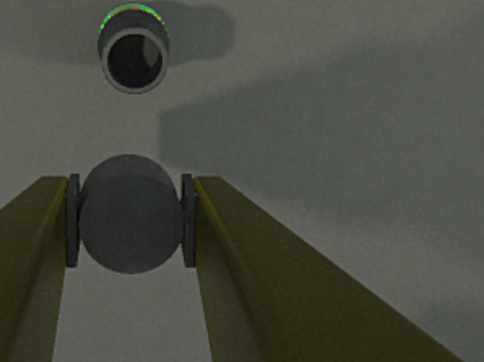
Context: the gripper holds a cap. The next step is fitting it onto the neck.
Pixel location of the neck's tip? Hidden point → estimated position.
(134, 61)
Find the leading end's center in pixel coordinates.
(128, 200)
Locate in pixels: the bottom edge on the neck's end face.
(134, 94)
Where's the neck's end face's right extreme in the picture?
(168, 61)
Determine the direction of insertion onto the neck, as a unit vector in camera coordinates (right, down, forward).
[0.00, -0.26, 0.97]
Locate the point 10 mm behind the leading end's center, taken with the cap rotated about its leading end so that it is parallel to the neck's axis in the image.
(128, 215)
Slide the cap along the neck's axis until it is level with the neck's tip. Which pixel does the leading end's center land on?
(128, 190)
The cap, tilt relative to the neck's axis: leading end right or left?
left
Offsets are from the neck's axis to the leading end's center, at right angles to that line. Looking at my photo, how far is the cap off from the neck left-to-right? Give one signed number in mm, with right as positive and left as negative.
-1.4 mm
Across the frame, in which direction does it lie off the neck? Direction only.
left
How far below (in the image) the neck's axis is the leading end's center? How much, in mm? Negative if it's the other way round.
29.4
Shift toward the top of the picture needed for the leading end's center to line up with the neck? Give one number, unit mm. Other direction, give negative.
29.4
